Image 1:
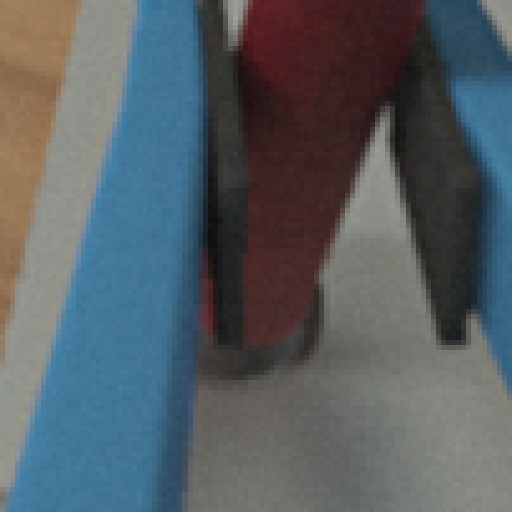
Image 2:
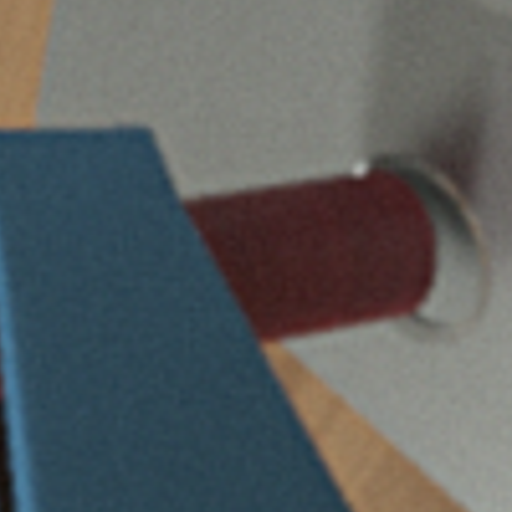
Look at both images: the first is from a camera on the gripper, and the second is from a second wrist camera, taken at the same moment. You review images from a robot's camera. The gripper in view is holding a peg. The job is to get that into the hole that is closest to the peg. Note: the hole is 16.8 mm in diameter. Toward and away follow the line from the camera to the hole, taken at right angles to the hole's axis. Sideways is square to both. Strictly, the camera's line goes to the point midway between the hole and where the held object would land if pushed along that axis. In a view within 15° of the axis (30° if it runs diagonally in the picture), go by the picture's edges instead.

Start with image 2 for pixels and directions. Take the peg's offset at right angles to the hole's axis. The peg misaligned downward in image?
No
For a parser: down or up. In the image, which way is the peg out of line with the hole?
up
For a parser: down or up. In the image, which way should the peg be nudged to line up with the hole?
down
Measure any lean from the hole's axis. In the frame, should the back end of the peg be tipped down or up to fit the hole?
down
